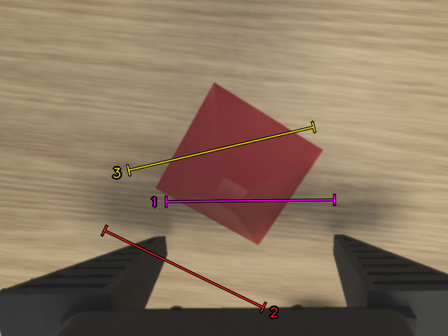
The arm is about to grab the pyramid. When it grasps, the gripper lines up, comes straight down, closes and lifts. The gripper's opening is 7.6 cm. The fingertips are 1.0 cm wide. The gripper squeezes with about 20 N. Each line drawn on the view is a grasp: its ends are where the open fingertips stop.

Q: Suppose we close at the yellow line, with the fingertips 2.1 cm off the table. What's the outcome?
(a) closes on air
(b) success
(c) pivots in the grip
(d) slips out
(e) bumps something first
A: d
